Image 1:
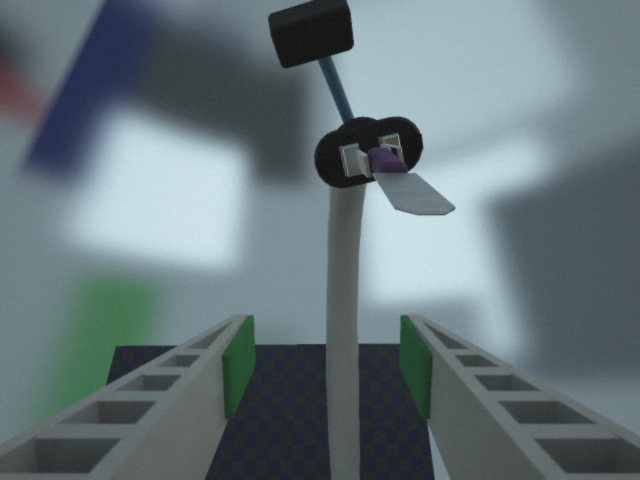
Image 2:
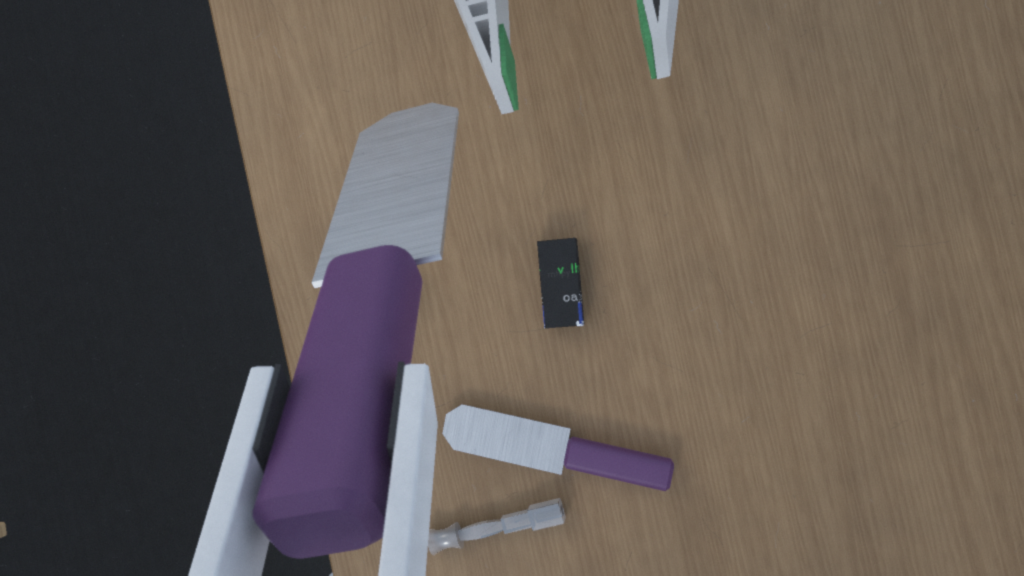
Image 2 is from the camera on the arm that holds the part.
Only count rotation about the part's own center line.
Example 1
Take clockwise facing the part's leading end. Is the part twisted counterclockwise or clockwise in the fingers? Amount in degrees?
13.6° clockwise

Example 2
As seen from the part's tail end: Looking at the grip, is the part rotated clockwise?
No

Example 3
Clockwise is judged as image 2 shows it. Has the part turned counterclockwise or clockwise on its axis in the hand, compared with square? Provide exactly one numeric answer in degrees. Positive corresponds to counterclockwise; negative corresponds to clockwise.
+13.6
